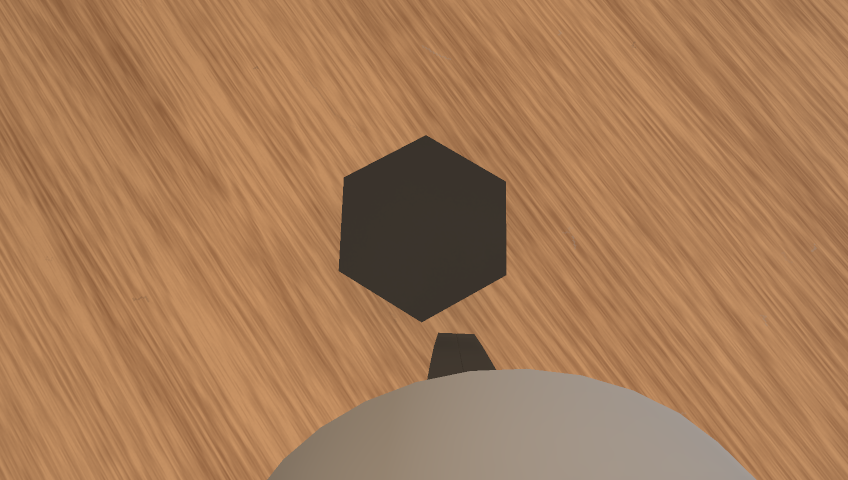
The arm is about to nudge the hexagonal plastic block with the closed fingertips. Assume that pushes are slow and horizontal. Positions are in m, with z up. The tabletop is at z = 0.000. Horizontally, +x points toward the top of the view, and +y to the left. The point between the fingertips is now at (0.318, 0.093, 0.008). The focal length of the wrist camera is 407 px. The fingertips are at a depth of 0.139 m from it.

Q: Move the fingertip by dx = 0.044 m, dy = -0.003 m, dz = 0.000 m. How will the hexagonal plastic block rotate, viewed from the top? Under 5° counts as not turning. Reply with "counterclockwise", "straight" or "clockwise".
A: counterclockwise
